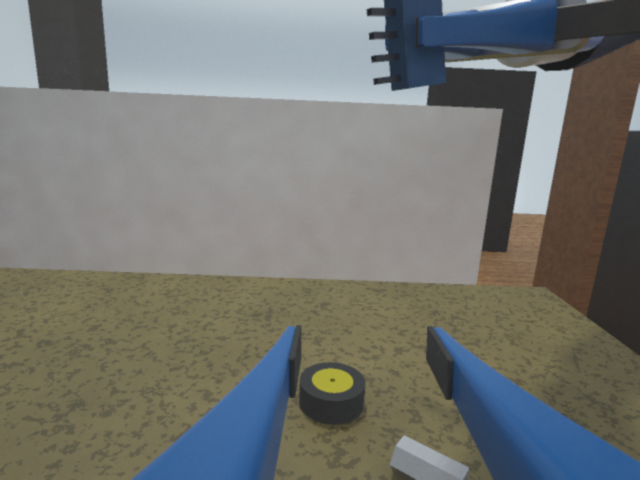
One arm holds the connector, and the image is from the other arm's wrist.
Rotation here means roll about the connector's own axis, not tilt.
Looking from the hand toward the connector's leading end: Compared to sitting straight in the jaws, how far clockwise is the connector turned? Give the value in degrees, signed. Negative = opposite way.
5
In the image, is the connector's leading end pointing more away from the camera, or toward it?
Toward
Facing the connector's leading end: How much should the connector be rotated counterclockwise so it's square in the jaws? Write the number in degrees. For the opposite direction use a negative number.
-5
